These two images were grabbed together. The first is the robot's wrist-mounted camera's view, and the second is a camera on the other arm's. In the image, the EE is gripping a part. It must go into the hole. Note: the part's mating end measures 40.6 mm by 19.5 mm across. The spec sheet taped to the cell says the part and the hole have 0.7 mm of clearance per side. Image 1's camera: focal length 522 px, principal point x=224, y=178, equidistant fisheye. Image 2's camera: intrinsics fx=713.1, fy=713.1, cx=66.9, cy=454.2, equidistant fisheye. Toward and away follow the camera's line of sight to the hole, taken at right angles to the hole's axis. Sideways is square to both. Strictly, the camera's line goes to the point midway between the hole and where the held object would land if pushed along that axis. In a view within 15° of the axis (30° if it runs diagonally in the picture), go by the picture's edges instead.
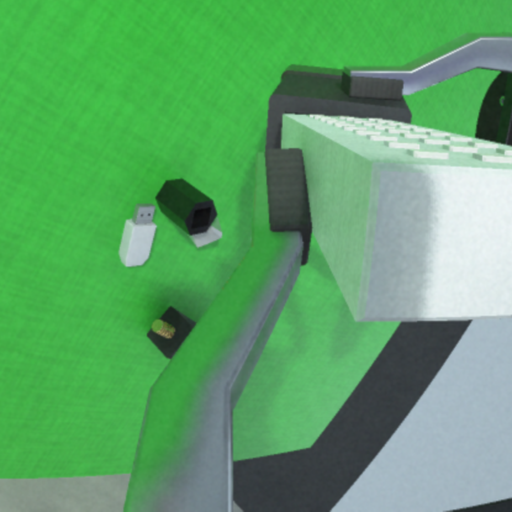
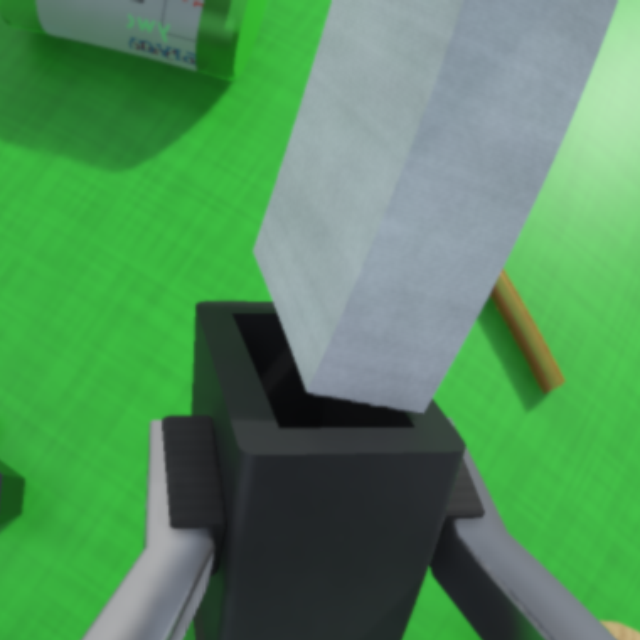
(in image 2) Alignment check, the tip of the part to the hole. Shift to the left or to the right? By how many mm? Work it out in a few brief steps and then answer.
Tip at x=329, y=326, hole at x=312, y=361
Gap along the axis ≈ 6.2 mm
Pushed straight in, it lands at x=325, y=360
Its miss has a component of 11.9 px to the right
Scale that way ≈ 5.93 px/mm
Offset = 11.9 / 5.93 = 2.0 mm
Answer: Left, 2.0 mm

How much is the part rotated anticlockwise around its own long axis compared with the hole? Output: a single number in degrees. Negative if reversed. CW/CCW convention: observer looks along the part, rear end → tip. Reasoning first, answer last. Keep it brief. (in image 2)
Across its tip, its midline runs from x=280, y=316 to x=375, y=336
Matched to the hole, that would run from x=279, y=315 to x=376, y=337
So it's rolled about 2° anticlockwise
Answer: 2

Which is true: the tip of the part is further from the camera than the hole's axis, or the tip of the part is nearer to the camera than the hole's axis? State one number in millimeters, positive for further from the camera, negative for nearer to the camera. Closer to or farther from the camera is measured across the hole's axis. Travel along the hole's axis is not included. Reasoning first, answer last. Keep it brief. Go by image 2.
Image 2: tip at x=329, y=326, hole at x=312, y=361
Image 1: tip at x=335, y=142, hole at x=336, y=143
Let g be the gap along the axis, d the offset away from image 2's camera, and s the offset to the right in image 2
s ≈ 2.0 mm
In image 2 it looks 6.1 mm out along the axis: 0.91 g + 0.42 d = 6.1
In image 1 it looks -0.4 mm across the axis (right is positive): -0.94 d + 0.35 s = -0.4
Solving: g = 6.2 mm, d = 1.2 mm
Answer: 1.2

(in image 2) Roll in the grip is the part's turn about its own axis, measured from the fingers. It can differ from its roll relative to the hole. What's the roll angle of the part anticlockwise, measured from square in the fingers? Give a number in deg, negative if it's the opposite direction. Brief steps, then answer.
Across its tip, its midline runs from x=280, y=316 to x=375, y=336
Square in the fingers, that would run from x=281, y=318 to x=374, y=334
So it's rolled about 4° clockwise
Answer: -4

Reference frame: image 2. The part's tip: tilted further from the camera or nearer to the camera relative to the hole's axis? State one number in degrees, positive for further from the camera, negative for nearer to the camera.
6

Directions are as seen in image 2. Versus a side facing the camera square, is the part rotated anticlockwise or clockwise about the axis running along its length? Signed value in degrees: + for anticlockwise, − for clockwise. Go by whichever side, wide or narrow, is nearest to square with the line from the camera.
28
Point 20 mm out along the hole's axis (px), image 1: x=335, y=160
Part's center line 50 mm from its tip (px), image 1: x=366, y=160
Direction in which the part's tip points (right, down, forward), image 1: [0.03, -0.16, 0.99]
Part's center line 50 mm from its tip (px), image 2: x=443, y=34
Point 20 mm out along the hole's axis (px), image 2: x=325, y=245
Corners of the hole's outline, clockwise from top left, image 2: x=231, y=313, x=336, y=314, x=415, y=427, x=279, y=428
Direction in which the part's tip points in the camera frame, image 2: [-0.16, 0.71, 0.69]
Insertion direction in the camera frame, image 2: [0.05, 0.83, 0.55]
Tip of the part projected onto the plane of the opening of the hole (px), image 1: x=335, y=138
